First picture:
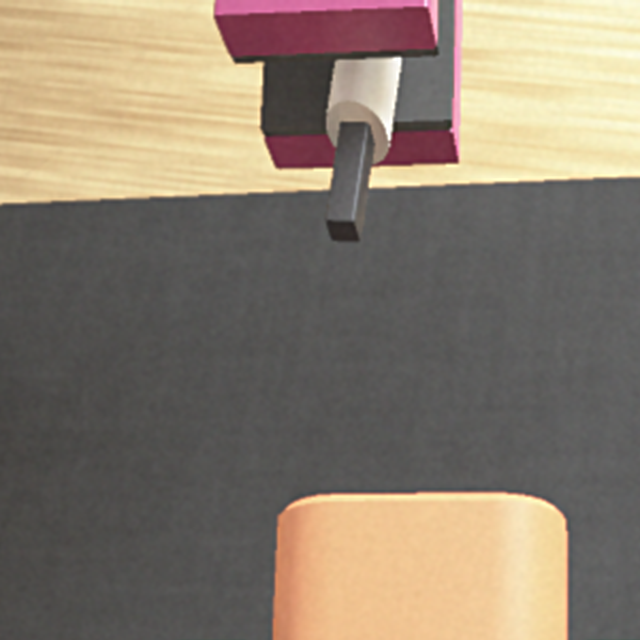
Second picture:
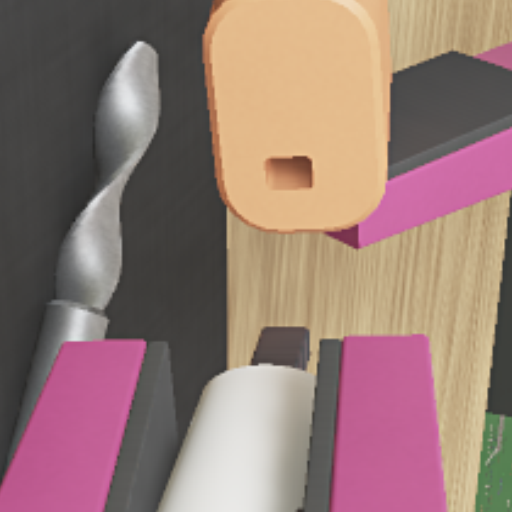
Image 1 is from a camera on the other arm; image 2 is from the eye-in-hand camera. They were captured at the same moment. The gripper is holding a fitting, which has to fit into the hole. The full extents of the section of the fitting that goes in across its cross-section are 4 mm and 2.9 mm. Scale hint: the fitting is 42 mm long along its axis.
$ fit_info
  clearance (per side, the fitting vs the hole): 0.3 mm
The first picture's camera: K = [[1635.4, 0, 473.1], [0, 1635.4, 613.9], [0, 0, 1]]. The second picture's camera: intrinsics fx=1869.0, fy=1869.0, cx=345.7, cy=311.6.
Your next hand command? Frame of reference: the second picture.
Tilt the fitting's back end 4° right and 4° away from the camera, pivoting on its tip. Move the fitting 1.8 mm left and 2.2 mm toward the camera. Then push it straight in.
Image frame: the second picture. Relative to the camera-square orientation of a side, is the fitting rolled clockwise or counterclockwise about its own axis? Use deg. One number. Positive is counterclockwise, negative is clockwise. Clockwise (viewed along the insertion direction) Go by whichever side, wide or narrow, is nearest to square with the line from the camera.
18
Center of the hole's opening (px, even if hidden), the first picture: (361, 524)
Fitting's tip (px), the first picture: (342, 231)
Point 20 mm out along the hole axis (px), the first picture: (368, 319)
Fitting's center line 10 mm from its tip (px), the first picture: (356, 139)
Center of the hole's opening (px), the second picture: (289, 173)
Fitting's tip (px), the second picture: (286, 342)
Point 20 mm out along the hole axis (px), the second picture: (274, 270)
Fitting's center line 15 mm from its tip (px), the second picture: (260, 424)
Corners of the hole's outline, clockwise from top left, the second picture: (264, 157), (311, 155), (314, 188), (267, 190)
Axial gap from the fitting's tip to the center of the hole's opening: 28.4 mm
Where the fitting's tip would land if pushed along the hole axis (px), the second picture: (305, 196)
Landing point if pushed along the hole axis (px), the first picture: (331, 520)
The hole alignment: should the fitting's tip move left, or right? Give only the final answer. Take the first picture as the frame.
Right
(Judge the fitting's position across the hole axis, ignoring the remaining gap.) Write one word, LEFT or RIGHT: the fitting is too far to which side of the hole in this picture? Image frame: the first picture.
LEFT
